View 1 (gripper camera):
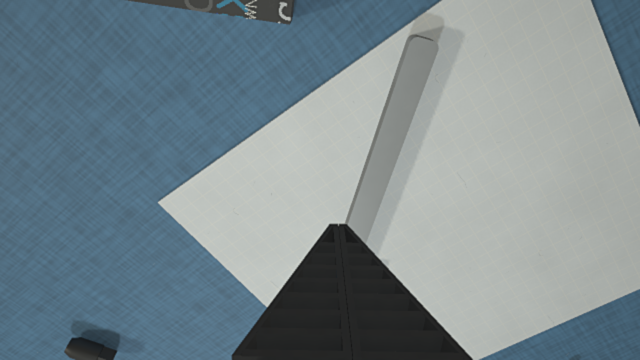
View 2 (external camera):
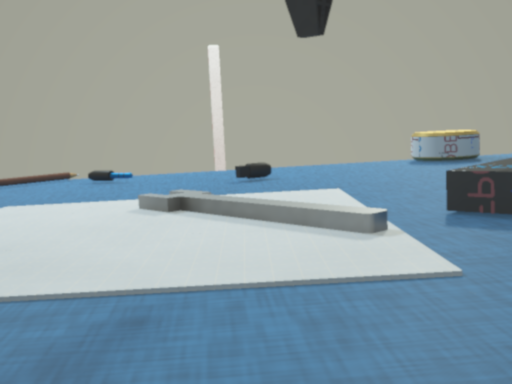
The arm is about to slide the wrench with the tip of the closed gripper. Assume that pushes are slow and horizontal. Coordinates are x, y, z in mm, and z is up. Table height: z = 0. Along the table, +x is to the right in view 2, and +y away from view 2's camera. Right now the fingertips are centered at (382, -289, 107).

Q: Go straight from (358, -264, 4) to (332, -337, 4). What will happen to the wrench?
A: It slides, and turns clockwise by about 25° (seen from above).
